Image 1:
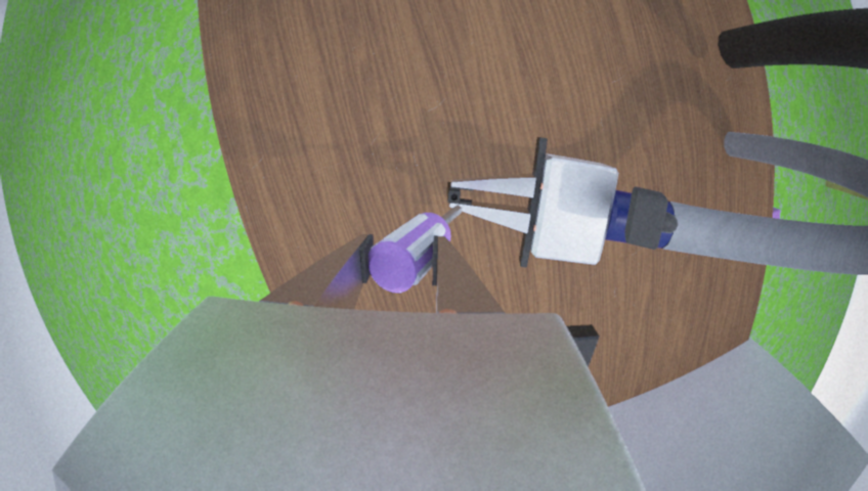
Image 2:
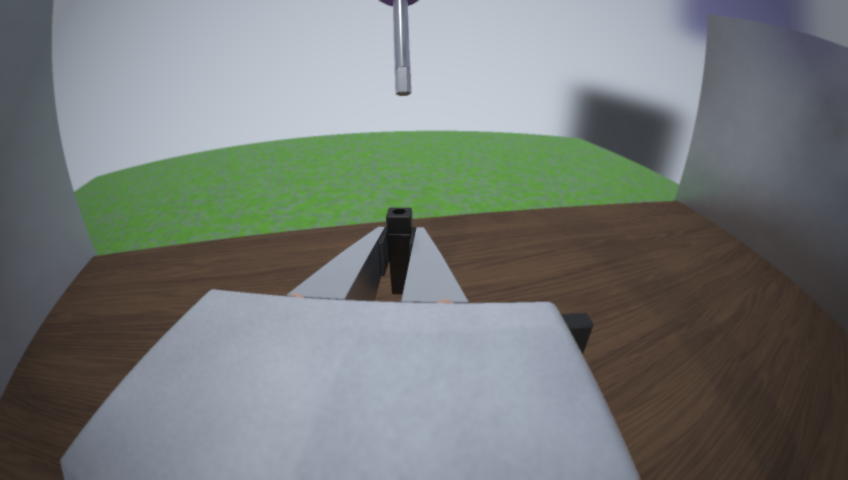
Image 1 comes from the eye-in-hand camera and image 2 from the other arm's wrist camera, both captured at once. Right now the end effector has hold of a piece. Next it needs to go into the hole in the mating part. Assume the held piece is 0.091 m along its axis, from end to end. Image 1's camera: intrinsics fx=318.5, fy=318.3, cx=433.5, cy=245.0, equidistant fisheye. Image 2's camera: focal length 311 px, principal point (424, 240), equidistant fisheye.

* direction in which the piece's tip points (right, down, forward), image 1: [0.37, -0.36, 0.86]
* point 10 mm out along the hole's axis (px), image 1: (454, 200)
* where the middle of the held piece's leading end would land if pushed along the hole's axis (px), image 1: (454, 193)

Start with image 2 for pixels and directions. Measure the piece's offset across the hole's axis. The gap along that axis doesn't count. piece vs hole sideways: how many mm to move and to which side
3.1 mm, left

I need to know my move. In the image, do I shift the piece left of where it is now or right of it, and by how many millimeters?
Left of it, 3.1 mm
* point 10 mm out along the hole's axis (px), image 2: (398, 188)
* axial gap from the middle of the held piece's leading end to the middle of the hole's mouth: 47.2 mm

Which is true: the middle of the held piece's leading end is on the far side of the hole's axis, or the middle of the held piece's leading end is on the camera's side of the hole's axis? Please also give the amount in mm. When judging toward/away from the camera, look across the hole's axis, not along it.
camera's side, 0.5 mm
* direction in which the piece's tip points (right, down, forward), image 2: [0.05, 0.98, 0.17]

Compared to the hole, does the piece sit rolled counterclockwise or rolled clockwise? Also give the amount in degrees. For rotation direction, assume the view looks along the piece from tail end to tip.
Hard to tell from this view: probably between 1° clockwise and 28° counterclockwise. I'd look again from closer, or from another side.
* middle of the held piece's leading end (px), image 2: (403, 94)
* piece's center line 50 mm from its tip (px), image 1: (427, 235)
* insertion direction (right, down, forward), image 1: [0.02, -0.36, 0.93]

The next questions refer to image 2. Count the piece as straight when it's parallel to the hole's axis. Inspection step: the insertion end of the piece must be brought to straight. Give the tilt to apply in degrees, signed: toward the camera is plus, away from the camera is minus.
-21°

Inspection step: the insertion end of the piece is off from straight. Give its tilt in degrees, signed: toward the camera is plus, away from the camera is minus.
21°
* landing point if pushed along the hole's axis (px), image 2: (406, 211)
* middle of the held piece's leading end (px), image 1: (458, 209)
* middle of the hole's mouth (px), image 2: (399, 211)
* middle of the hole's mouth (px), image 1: (454, 197)
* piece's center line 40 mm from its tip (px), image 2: (400, 4)
